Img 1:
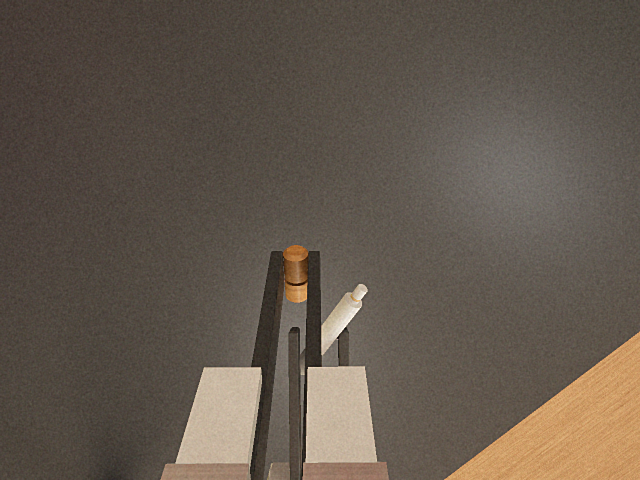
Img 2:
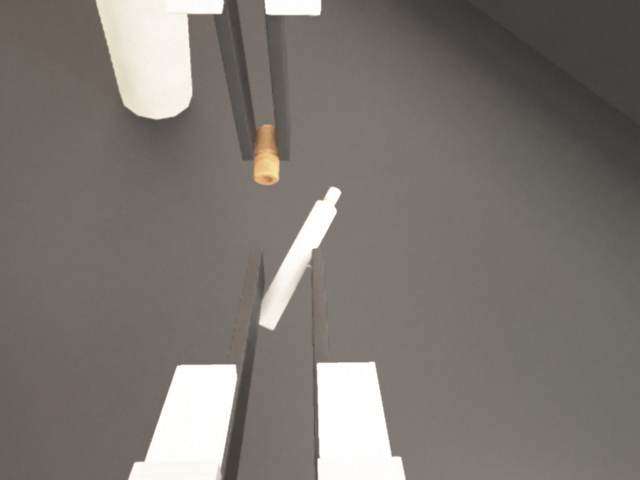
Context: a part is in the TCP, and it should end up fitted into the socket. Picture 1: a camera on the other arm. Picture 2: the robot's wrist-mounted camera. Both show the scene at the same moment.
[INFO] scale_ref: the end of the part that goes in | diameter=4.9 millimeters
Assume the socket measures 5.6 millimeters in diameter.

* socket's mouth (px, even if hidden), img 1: (297, 294)
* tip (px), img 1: (362, 287)
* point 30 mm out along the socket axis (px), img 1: (299, 342)
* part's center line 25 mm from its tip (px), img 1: (336, 322)
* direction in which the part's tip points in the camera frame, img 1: [0.45, -0.71, -0.54]
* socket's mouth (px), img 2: (266, 179)
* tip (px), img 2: (335, 190)
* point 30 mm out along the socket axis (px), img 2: (263, 248)
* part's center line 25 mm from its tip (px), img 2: (308, 240)
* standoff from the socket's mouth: 1.8 mm
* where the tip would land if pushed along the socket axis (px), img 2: (335, 186)
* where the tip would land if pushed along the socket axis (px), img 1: (363, 284)
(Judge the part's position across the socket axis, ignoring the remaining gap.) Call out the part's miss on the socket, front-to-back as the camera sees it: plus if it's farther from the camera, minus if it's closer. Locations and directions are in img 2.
+5.4 mm
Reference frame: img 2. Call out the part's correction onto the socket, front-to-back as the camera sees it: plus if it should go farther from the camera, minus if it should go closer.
-5.4 mm
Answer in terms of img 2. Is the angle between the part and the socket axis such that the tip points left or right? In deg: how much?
27 degrees right
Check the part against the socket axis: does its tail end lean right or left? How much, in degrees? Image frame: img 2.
27 degrees left
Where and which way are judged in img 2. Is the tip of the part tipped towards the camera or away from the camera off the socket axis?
towards
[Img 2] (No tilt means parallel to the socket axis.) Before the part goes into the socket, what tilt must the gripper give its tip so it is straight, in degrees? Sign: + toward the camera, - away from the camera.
-2°
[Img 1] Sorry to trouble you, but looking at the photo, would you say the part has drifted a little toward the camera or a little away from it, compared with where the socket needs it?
away
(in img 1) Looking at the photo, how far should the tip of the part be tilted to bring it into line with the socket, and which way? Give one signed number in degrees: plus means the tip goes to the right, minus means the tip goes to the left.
-27°
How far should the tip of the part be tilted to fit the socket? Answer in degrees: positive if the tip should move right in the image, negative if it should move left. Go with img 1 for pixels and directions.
-27°
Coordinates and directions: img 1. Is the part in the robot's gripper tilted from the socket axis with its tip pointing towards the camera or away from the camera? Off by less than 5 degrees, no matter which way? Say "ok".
ok
